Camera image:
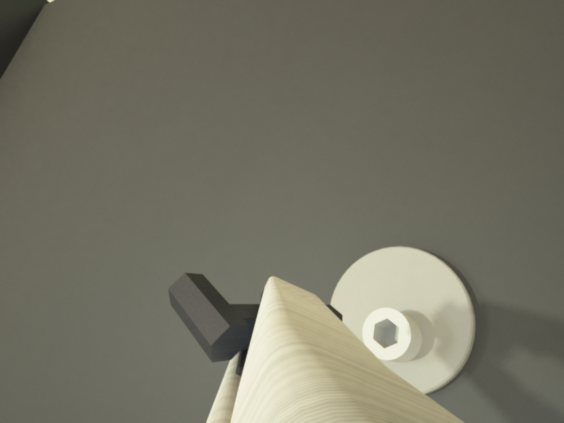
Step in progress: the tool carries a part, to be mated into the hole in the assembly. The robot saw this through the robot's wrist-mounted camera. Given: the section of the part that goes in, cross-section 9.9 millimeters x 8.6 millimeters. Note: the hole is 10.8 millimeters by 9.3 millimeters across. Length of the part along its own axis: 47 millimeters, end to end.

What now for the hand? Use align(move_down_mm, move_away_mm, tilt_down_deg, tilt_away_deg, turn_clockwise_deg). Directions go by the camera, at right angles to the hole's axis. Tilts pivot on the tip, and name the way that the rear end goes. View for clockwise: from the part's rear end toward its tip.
align(-2.4, -1.4, -12, -3, 1)
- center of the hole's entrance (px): (385, 333)
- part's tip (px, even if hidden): (330, 322)
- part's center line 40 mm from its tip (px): (224, 327)
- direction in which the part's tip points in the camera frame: [0.65, 0.18, 0.73]
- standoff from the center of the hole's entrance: 38.7 mm
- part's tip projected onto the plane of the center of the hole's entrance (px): (380, 338)
